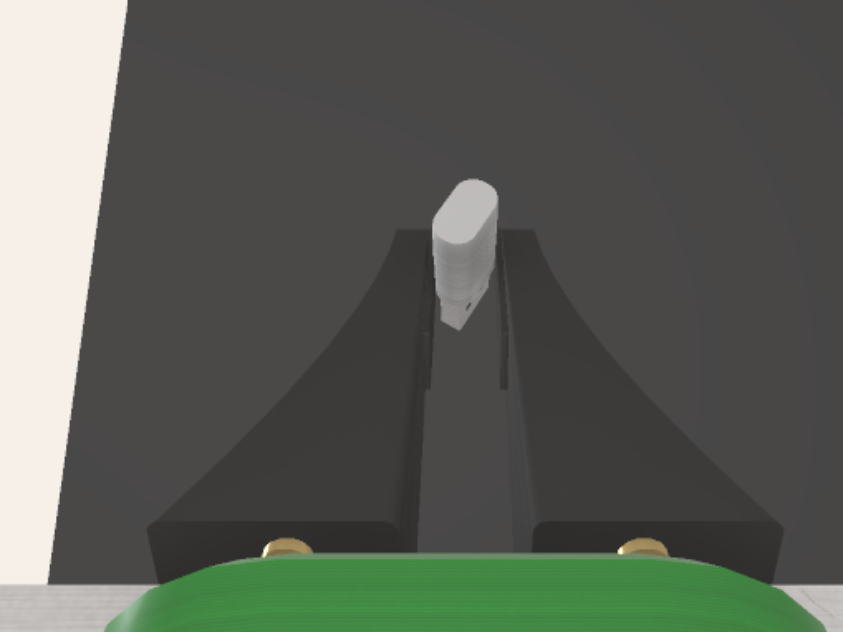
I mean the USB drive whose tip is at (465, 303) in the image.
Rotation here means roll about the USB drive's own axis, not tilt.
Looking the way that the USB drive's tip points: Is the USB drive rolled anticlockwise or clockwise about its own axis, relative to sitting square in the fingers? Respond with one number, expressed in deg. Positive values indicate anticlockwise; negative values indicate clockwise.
-31

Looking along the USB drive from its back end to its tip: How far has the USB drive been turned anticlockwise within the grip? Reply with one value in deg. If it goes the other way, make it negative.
-31

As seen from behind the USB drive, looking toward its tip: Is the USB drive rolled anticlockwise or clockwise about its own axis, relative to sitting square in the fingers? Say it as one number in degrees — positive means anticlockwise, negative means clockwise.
-31
